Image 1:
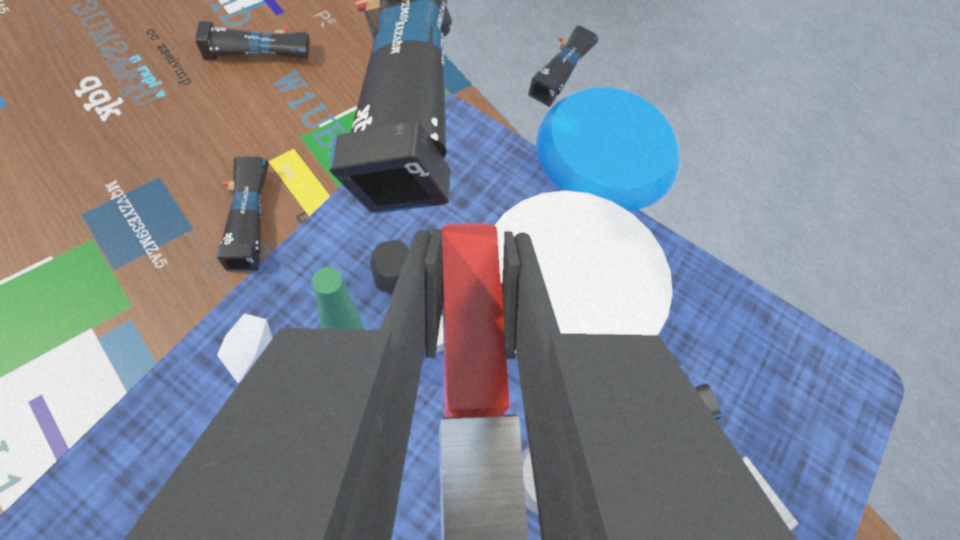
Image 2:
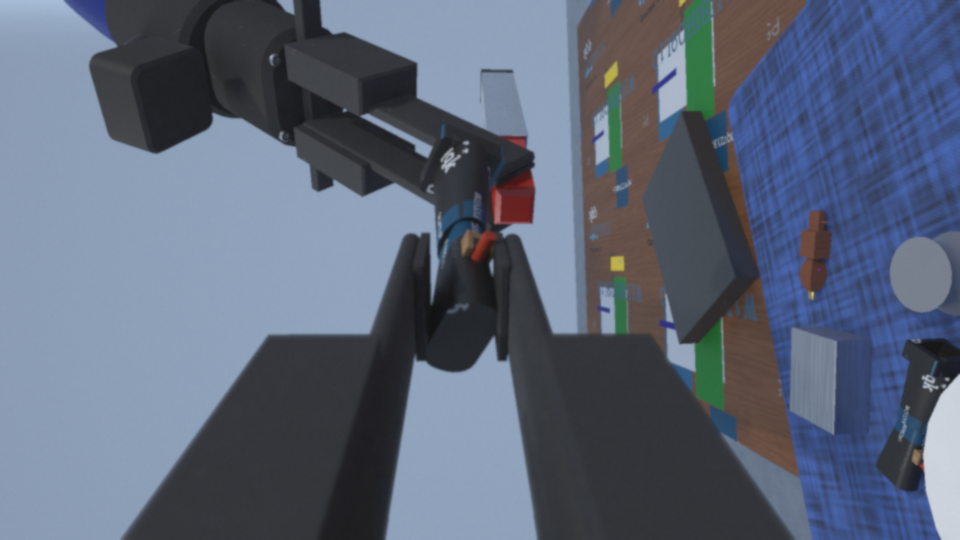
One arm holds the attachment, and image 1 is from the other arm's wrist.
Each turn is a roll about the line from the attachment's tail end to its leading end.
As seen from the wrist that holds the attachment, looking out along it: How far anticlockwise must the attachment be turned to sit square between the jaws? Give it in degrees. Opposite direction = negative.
+23.5
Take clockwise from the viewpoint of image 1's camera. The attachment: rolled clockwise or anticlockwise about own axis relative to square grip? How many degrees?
anticlockwise, 23.5°
